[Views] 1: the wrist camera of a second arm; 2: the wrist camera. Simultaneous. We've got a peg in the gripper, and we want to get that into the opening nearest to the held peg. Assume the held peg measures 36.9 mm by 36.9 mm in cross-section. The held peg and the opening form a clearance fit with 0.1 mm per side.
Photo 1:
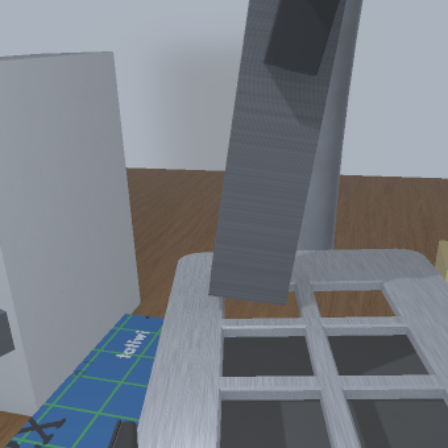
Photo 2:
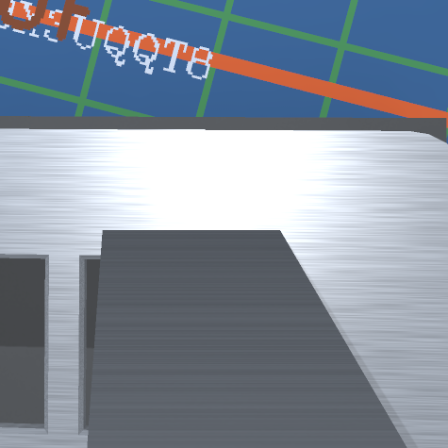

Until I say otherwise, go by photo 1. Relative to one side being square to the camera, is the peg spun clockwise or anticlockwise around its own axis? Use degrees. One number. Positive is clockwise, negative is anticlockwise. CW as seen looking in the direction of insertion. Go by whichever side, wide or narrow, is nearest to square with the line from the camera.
-5
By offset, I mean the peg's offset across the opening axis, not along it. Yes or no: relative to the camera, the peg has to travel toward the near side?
Yes
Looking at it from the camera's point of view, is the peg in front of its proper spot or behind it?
behind
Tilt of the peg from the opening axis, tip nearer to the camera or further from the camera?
Nearer
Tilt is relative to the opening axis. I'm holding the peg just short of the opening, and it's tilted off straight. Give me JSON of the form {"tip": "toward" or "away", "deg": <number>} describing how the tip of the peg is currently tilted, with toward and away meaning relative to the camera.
{"tip": "toward", "deg": 5}
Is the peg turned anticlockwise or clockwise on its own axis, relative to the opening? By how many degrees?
0°
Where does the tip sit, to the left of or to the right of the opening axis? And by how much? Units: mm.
Left, 7.8 mm
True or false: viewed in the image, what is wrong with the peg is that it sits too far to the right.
False
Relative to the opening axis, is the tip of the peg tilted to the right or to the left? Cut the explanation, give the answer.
Left
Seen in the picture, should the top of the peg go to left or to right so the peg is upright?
left
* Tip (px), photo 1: (245,286)
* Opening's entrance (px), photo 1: (261,299)
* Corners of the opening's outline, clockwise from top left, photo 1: (224,283), (294,282), (303,316), (223,317)
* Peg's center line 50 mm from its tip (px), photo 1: (262,188)
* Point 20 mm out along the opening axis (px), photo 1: (261,262)
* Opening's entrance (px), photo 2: (169,347)
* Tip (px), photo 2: (190,315)
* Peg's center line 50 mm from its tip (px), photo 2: (207,404)
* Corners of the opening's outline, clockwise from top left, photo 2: (83,259), (256,262), (255,435), (82,430)
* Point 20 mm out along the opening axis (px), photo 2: (164,363)
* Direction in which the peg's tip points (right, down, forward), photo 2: [0.00, -0.18, 0.98]
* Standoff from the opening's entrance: 4.8 mm
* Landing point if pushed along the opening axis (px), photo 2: (190,312)
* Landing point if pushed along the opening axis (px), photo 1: (245,295)
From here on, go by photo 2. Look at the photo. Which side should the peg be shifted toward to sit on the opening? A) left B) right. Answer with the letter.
A
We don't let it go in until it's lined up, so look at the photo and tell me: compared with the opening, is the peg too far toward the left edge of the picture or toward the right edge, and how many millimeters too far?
Toward the right edge, 4.7 mm
